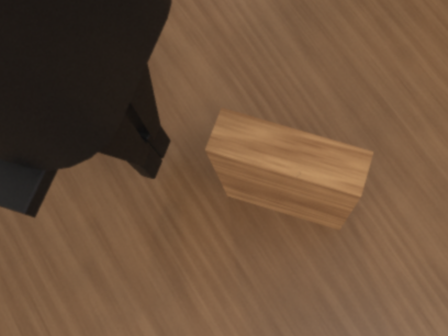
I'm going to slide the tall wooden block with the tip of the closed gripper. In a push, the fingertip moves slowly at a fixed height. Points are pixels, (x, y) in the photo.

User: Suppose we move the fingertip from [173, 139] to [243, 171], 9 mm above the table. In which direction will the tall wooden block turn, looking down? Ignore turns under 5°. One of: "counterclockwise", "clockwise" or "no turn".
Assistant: no turn
